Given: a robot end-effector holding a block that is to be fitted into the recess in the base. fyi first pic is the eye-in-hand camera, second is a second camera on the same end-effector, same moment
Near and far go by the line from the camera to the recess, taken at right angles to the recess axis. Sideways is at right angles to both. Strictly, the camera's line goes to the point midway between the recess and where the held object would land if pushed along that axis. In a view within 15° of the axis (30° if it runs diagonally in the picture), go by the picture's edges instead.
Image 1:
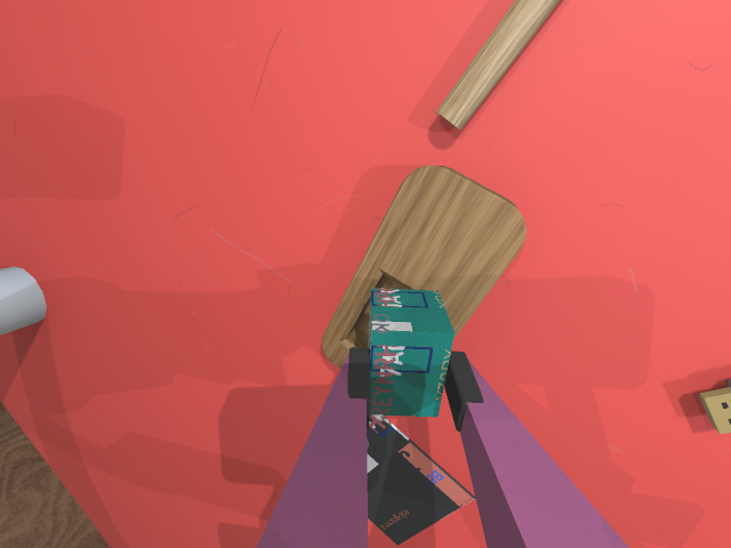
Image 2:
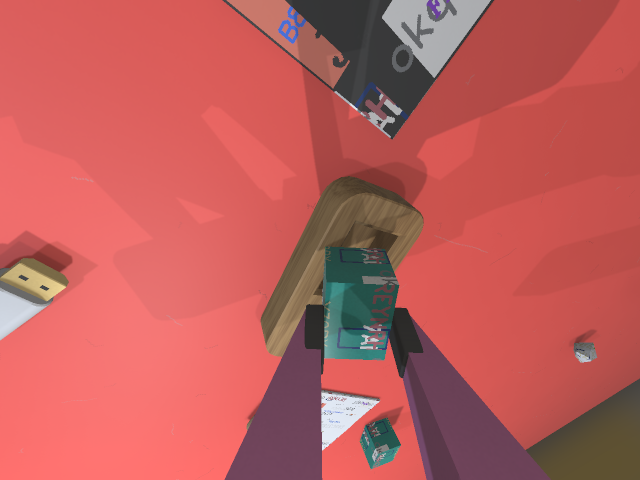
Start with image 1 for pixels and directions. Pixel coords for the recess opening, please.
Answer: [387, 326]
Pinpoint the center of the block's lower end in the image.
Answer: [400, 329]
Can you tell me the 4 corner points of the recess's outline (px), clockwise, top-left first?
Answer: [380, 275], [436, 309], [393, 374], [343, 341]
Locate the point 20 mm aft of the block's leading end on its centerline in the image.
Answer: [406, 368]
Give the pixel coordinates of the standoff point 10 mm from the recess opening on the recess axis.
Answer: [379, 338]
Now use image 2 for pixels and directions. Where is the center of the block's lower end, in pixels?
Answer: [351, 283]
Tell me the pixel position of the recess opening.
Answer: [359, 265]
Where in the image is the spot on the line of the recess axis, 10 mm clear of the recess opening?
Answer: [370, 280]
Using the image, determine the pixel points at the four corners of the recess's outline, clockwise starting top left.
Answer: [357, 225], [401, 238], [362, 297], [319, 291]
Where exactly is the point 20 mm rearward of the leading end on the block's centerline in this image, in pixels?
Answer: [356, 316]
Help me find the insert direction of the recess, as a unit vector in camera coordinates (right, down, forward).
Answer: [-0.32, -0.55, 0.77]
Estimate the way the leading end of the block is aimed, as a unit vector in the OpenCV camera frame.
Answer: [0.01, -0.45, 0.89]
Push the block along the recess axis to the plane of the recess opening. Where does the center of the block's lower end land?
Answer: [345, 273]
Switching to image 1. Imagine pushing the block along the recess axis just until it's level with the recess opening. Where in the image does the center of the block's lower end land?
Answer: [404, 322]
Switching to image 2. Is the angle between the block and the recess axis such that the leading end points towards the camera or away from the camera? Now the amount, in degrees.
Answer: Away, 17°
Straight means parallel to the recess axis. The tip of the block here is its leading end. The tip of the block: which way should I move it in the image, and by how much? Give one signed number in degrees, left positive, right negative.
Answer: 12°
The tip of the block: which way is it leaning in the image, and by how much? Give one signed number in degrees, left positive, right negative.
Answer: -12°
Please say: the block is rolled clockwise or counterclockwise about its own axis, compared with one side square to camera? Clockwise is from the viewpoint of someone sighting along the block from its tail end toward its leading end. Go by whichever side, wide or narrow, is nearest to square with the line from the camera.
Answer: Clockwise
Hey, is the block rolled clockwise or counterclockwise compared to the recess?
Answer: Counterclockwise
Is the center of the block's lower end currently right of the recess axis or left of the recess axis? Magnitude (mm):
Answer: Left, 7.1 mm
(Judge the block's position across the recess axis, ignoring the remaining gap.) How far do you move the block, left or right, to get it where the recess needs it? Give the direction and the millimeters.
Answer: 7.1 mm right
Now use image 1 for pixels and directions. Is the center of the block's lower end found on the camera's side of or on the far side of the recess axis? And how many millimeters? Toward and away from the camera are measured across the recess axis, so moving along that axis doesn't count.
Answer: Camera's side, 5.4 mm
